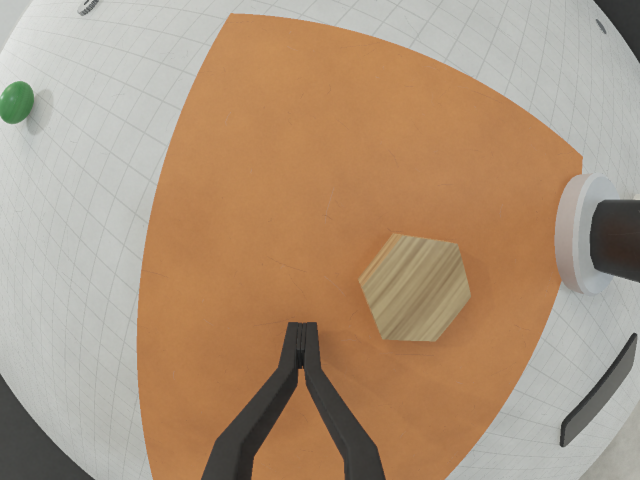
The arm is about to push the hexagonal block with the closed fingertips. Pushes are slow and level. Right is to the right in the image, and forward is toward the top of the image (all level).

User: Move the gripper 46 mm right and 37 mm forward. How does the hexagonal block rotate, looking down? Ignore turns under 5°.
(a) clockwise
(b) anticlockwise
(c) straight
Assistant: a

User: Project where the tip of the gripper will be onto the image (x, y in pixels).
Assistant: (397, 260)

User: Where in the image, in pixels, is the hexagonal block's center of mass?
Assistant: (416, 288)
